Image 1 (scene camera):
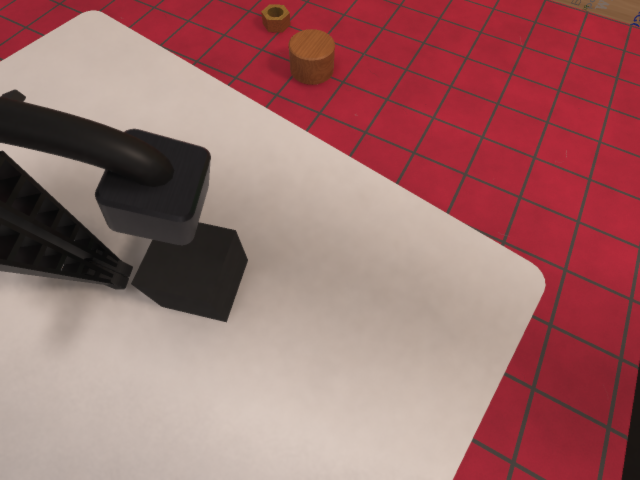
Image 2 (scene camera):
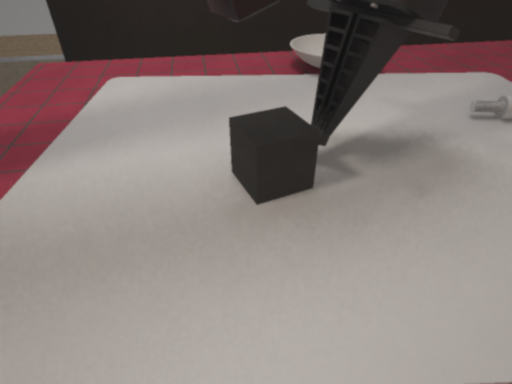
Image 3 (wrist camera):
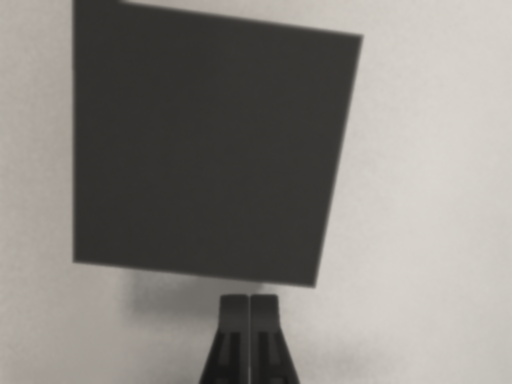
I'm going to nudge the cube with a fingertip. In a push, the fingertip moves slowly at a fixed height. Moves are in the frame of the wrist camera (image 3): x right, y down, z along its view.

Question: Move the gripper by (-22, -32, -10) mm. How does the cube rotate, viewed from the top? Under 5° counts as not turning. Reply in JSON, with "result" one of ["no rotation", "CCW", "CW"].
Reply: {"result": "CW"}

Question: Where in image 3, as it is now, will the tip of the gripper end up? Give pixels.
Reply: (165, 194)

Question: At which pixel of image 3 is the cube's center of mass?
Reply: (217, 136)

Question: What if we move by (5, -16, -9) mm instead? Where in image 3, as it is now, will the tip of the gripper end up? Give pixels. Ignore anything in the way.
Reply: (267, 254)

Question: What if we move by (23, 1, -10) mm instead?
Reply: (335, 316)

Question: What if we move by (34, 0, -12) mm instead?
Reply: (380, 315)
